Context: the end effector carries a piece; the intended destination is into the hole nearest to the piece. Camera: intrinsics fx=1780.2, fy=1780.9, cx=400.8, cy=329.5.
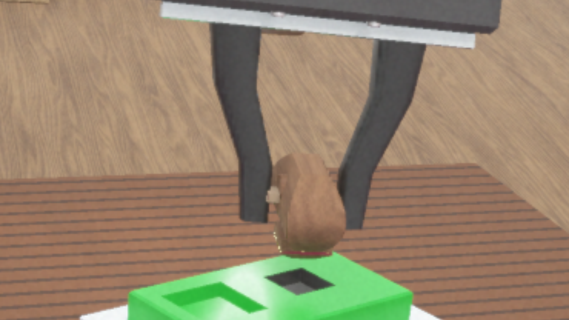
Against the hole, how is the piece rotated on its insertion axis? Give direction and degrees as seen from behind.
Clockwise 33°
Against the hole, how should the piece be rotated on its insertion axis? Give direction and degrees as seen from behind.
Anticlockwise 33°
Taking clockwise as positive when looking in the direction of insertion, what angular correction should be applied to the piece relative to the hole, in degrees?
-33°
